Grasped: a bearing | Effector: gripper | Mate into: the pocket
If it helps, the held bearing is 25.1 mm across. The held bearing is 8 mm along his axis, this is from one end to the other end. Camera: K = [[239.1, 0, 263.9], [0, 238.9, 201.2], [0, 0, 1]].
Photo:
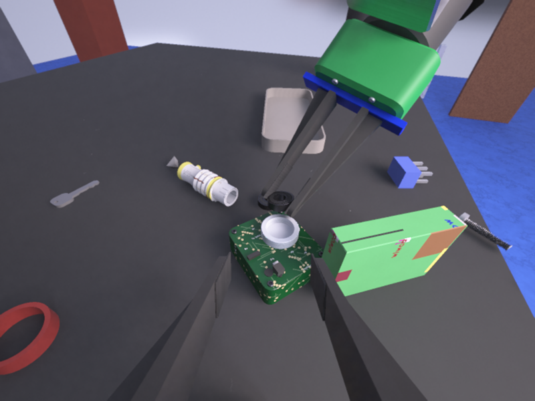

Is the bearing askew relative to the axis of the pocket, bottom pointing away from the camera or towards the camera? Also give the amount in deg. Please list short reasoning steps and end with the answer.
Bottom at (281,204)
10 mm back along its center line: (280,195)
If it were straight, that would be at (281,196)
The difference has a component of 1.2 px away from the camera
At about 0.71 px/mm, that's 1.2 / 0.71 = 1.7 mm
Its top leans asin(1.7 / 10) = 10° that way, so its bottom points towards the camera
Answer: Towards, 10°

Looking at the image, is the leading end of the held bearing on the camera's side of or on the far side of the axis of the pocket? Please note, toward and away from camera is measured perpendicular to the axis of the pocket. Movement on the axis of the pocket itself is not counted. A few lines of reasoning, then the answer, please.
Bottom at (281,204), pocket at (280,227)
Gap along the axis ≈ 8.4 mm
Pushed straight in, it lands at (280,210)
Its miss has a component of 16.5 px away from the camera
Scale that way ≈ 0.78 px/mm
Offset = 16.5 / 0.78 = 21.2 mm
Answer: Far side

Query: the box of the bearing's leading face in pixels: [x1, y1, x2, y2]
[267, 197, 294, 211]

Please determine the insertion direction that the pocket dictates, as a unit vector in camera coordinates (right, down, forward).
[-0.02, 0.74, 0.67]

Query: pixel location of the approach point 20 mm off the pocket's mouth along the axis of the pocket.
(281,211)

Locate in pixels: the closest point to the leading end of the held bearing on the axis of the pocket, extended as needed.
(280,221)

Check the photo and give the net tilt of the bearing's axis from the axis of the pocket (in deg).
12°
